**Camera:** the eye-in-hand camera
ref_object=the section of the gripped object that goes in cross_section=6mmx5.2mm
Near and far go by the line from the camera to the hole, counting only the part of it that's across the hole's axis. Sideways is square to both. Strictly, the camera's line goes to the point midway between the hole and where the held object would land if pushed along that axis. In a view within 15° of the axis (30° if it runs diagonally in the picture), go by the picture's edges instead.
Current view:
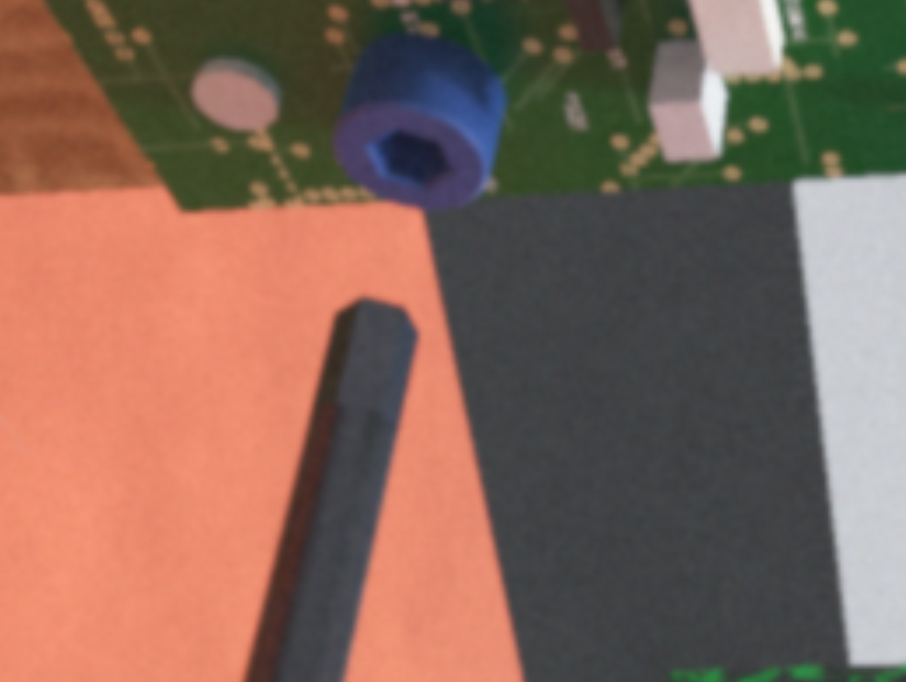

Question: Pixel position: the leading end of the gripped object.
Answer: (378, 319)
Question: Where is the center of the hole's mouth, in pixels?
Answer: (411, 160)
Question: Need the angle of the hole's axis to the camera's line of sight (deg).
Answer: 48 degrees
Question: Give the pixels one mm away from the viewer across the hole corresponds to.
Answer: 8.4
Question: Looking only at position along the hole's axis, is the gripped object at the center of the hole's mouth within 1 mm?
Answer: No
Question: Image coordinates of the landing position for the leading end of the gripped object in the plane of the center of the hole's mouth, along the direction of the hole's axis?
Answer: (427, 130)
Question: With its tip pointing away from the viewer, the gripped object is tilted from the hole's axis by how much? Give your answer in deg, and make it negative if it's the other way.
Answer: 1
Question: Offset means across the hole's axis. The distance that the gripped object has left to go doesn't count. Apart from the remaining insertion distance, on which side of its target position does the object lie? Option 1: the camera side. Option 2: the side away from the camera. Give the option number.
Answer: 1
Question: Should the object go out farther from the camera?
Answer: Yes
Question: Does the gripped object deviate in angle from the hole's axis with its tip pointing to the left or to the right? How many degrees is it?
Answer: Left, 1 degree
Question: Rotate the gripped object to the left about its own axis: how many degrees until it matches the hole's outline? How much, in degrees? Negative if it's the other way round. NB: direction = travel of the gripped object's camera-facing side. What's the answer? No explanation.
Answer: -1
